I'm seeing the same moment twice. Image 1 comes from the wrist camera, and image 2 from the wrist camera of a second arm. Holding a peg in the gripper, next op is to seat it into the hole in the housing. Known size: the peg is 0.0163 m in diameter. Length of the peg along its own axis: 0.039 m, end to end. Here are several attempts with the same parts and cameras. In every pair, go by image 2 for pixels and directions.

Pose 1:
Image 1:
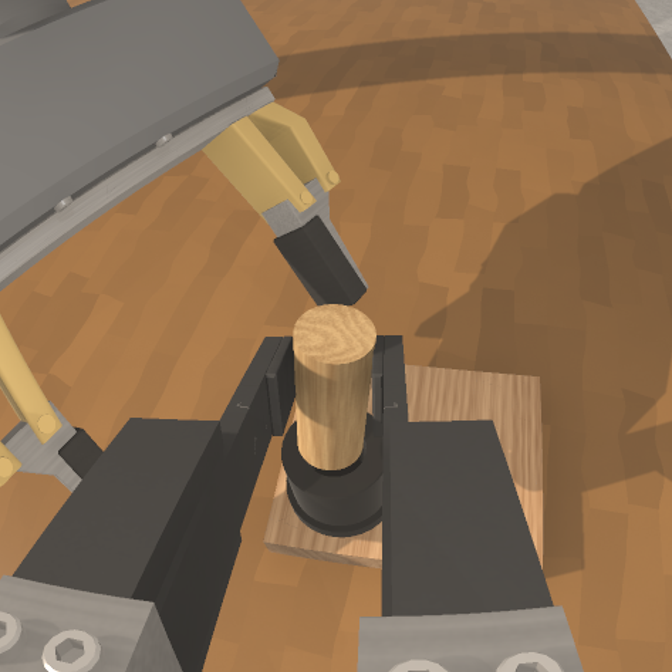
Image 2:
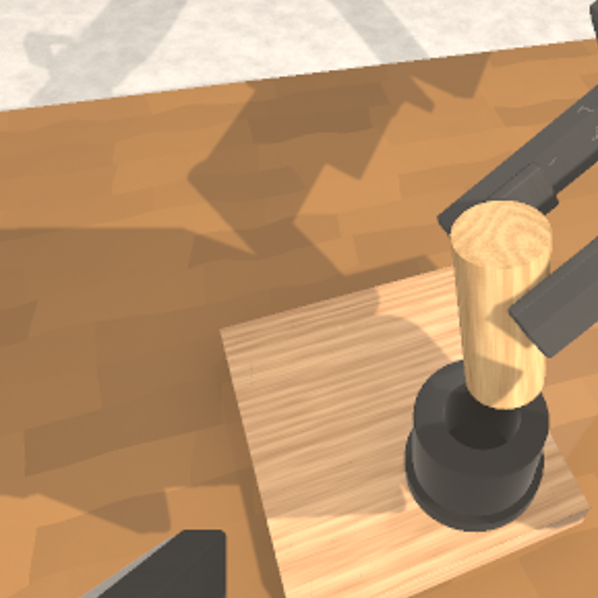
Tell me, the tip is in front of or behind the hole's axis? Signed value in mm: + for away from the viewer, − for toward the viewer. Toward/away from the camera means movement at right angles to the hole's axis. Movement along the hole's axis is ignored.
3
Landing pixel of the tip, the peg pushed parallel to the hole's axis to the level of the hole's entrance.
(498, 404)

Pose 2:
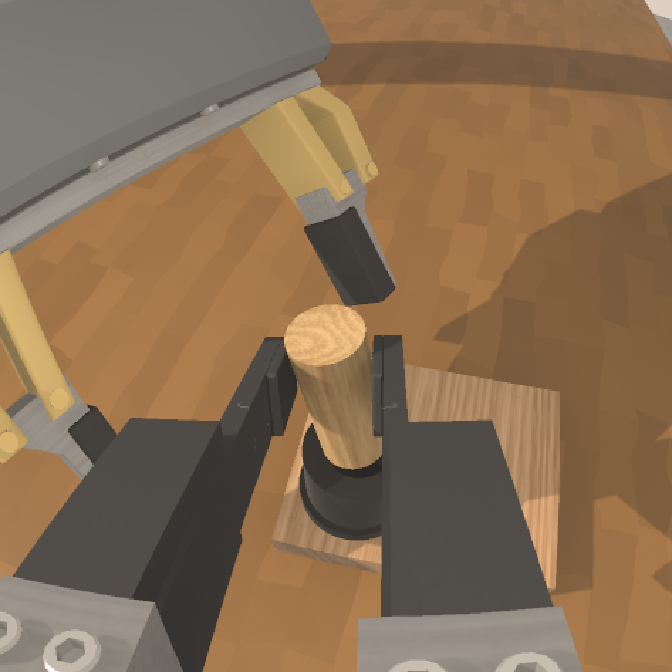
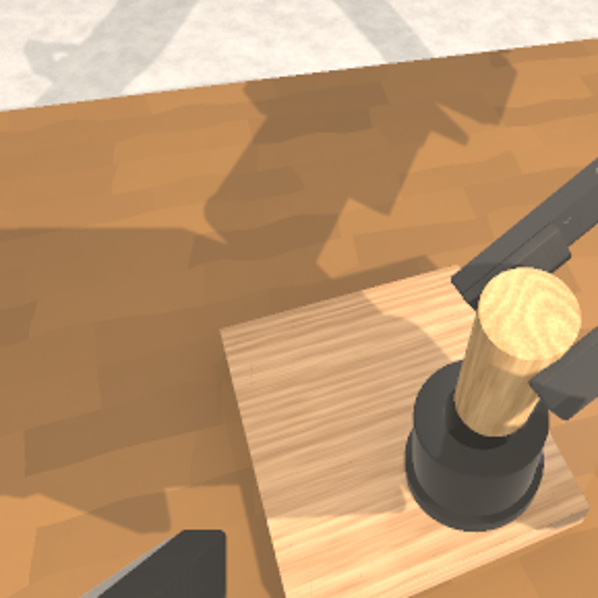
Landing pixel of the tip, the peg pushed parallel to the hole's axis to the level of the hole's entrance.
(490, 414)

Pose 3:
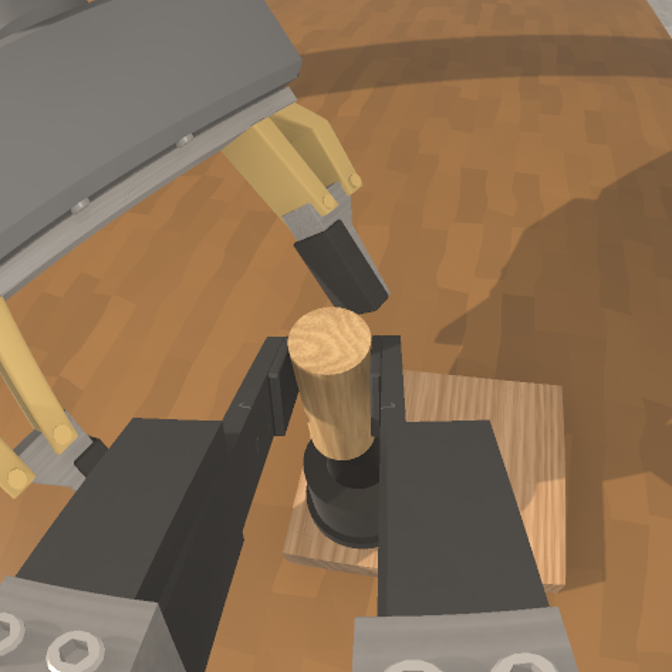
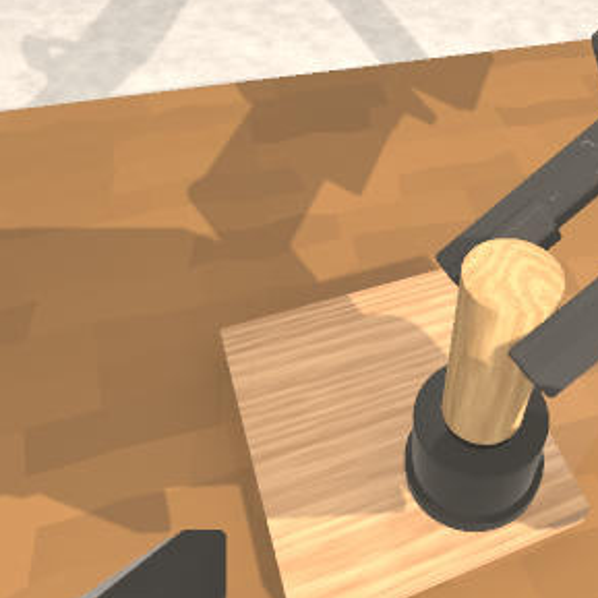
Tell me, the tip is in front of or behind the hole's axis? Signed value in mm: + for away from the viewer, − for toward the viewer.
-5
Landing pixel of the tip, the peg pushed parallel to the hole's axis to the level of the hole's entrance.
(478, 432)

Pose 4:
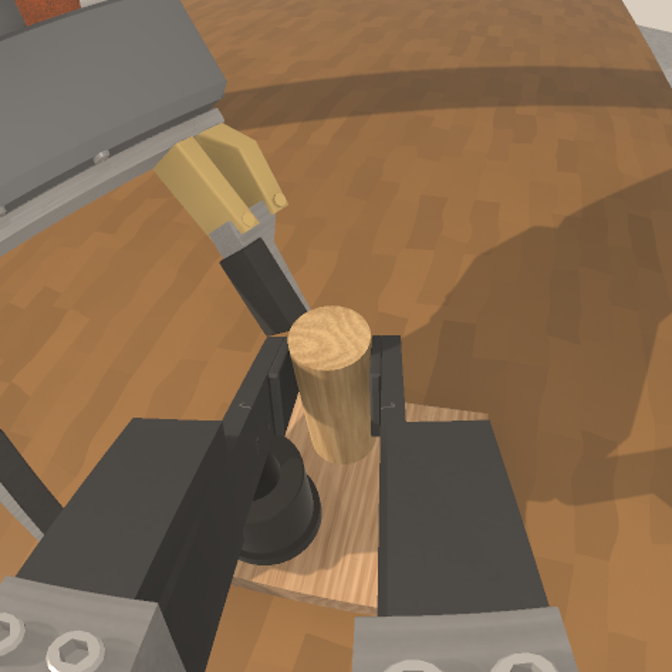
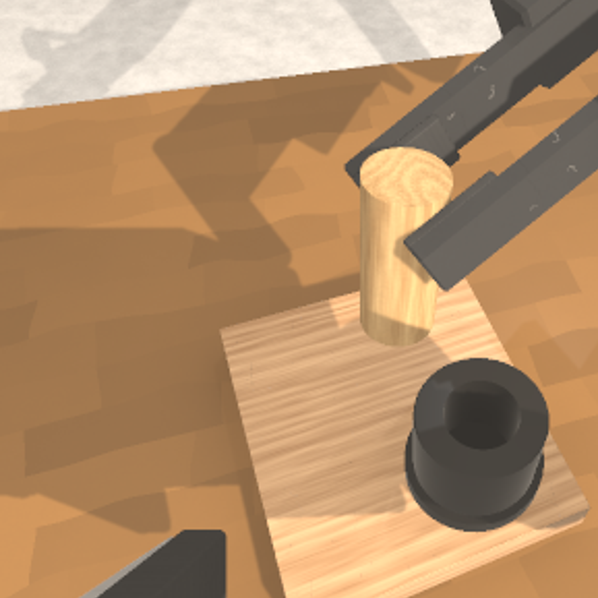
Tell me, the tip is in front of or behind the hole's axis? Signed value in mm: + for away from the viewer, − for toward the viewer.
18
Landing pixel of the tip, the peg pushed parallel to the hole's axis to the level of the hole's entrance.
(397, 342)

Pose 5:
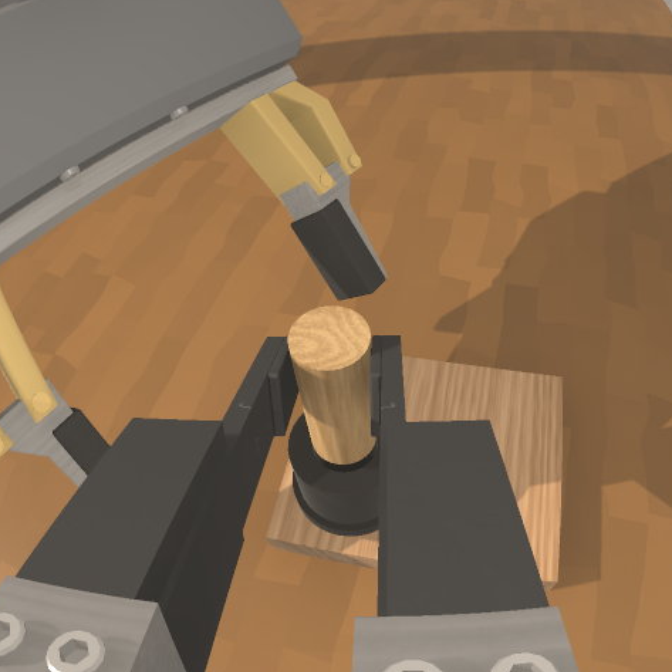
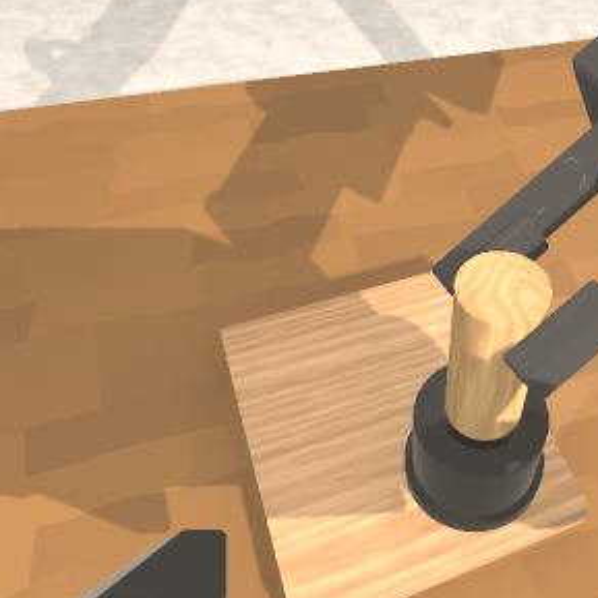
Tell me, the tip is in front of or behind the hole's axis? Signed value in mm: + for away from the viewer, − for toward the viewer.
0
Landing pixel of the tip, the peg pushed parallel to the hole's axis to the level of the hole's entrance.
(481, 413)

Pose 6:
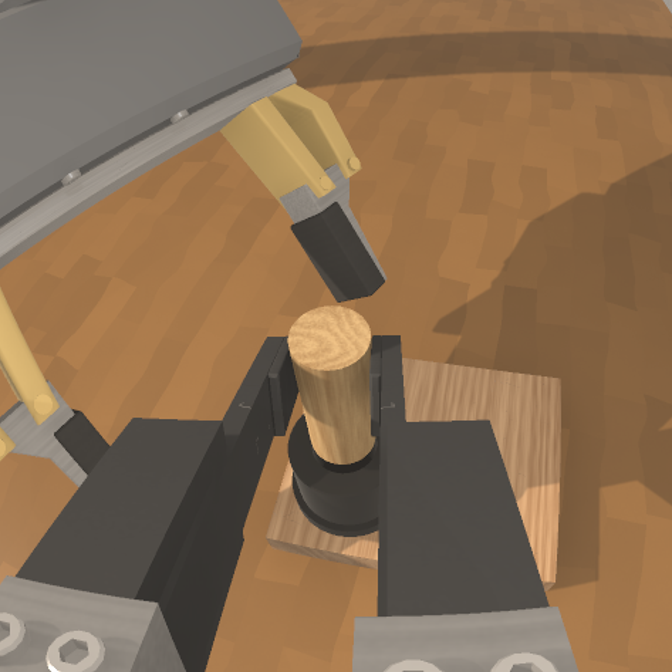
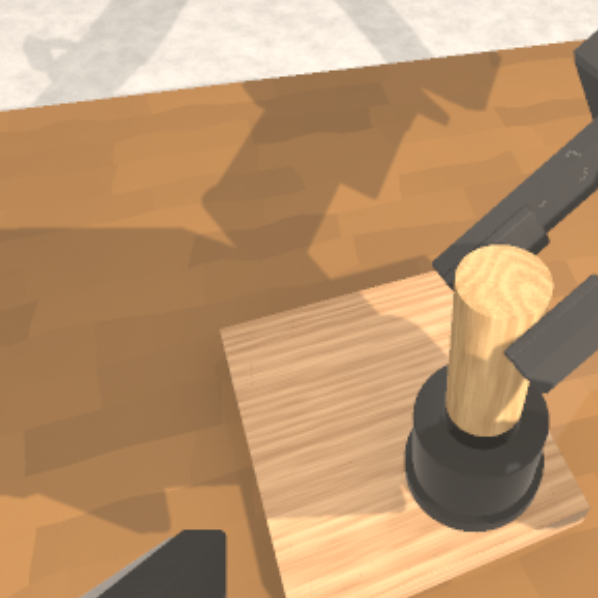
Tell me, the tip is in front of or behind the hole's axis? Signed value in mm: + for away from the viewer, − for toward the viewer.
0
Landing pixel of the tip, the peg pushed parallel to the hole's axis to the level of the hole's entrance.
(482, 413)
